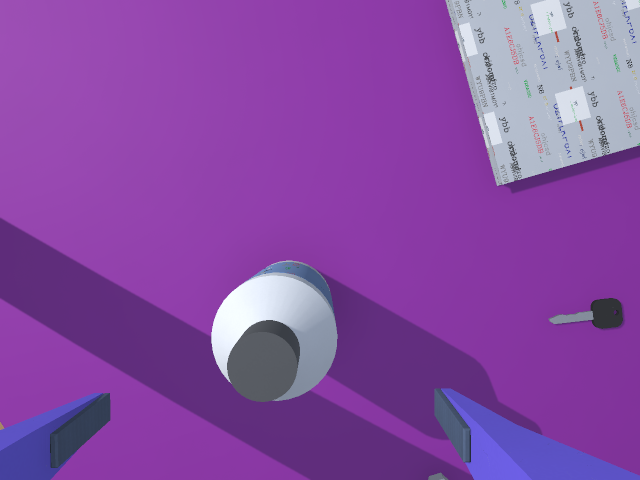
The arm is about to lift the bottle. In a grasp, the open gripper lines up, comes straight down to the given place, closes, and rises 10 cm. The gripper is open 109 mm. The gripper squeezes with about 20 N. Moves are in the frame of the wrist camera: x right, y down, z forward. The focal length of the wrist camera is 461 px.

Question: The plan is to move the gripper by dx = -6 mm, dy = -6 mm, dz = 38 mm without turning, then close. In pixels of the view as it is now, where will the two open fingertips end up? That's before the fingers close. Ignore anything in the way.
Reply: (136, 360) and (396, 356)

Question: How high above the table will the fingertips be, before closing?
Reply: 150 mm

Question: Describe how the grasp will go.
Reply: It's held firmly, and lifts cleanly.
